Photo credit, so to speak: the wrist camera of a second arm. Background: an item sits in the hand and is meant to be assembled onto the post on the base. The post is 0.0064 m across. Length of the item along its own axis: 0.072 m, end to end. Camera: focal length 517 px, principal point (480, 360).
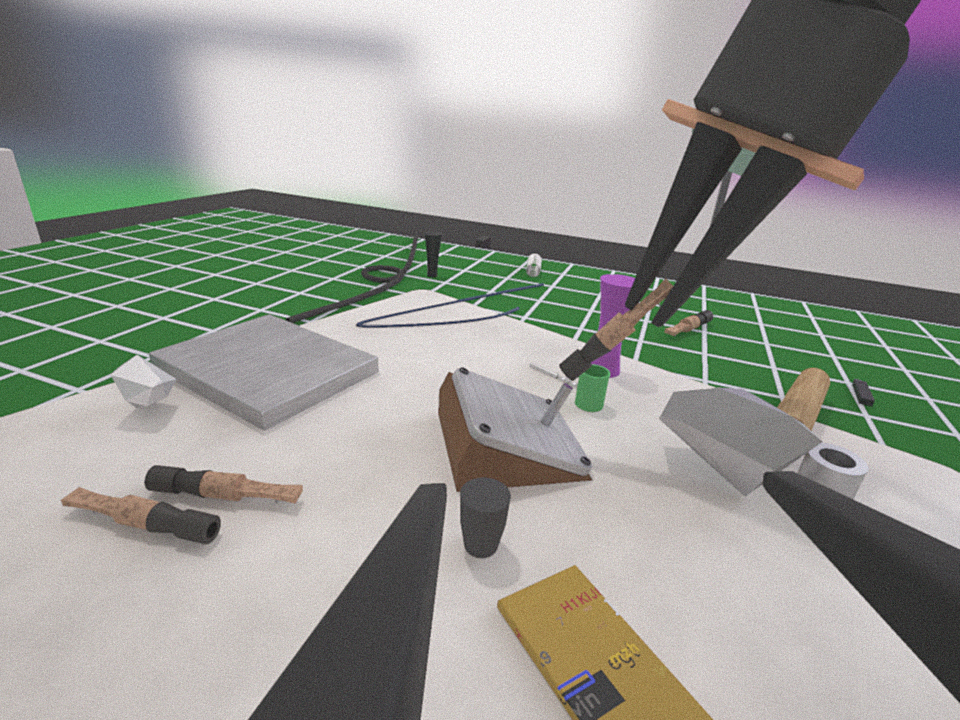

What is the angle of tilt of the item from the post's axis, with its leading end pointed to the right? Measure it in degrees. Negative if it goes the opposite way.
-18
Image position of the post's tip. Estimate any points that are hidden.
(568, 386)
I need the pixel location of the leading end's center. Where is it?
(566, 372)
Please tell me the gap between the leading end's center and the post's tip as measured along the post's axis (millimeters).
6.9 mm
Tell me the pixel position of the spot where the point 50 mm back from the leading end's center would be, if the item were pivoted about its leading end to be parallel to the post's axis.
(614, 294)
